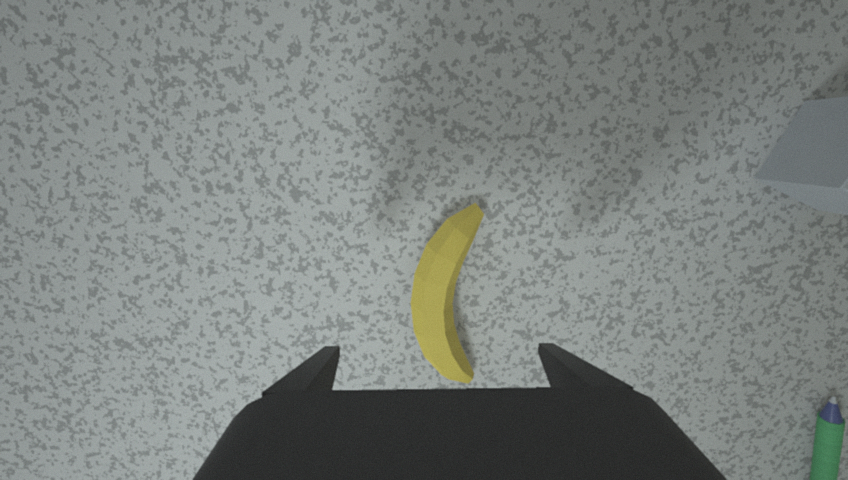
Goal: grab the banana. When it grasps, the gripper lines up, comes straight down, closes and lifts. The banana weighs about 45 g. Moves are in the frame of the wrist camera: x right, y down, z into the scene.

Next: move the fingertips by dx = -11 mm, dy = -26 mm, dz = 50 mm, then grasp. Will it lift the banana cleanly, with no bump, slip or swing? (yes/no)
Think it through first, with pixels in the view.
Open fingertips: (340, 285) and (496, 284)
Their height above the table: 9 mm
Way in: clear.
The fingers overlap it by 14 mm from their tips.
Width at the pads: 26 mm
Once gripped, the pads press on it head-on.
Weight: about 45 g
Center of mass: (442, 302), 12 mm horizontally from the middle of where it's gripped
The pads can hold that.
Answer: yes

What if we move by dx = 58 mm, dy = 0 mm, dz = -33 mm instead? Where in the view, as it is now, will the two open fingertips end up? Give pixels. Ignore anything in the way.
(463, 374) and (704, 371)

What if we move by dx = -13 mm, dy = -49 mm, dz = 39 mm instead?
(333, 249) and (497, 248)

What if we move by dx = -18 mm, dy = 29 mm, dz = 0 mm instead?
(303, 407) and (502, 404)

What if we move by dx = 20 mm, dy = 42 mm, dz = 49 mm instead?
(388, 392) and (545, 390)

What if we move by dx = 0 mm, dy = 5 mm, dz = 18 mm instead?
(347, 348) and (528, 346)

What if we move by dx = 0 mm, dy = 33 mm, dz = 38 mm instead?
(354, 385) and (518, 383)
